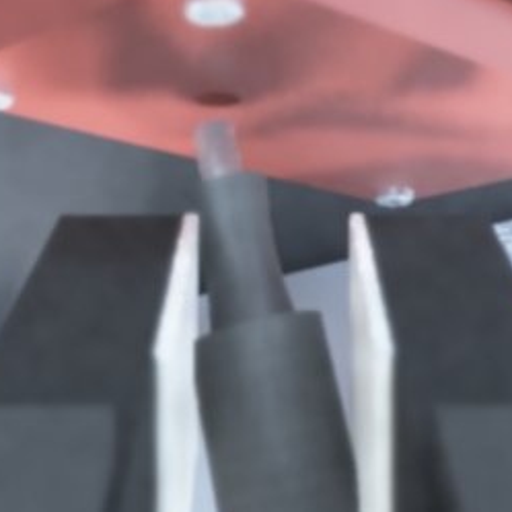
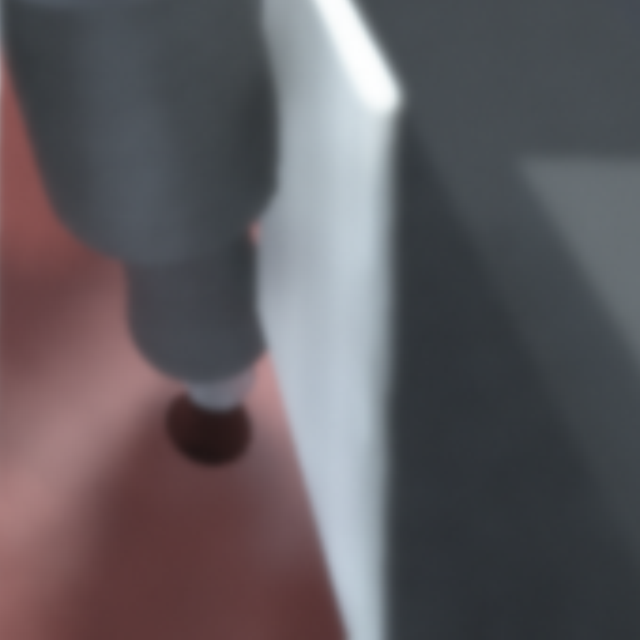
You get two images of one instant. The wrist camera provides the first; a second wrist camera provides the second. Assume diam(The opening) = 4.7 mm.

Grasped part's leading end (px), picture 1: (212, 126)
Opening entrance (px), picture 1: (217, 100)
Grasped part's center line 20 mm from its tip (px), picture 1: (255, 335)
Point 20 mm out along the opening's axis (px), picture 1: (212, 313)
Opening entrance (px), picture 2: (209, 425)
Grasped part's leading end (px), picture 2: (220, 375)
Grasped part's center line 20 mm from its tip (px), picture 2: (161, 146)
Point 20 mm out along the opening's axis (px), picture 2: (238, 195)
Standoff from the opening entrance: 2.2 mm
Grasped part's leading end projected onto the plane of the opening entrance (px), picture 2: (217, 398)
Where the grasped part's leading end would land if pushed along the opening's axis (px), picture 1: (212, 104)
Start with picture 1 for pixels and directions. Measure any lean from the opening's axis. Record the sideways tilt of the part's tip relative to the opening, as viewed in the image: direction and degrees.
Left, 13°
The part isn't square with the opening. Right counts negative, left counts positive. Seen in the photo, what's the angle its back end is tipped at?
-13°
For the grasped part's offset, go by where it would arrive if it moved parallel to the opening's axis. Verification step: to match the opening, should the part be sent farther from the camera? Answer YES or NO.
NO
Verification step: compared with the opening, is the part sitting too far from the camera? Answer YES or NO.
YES
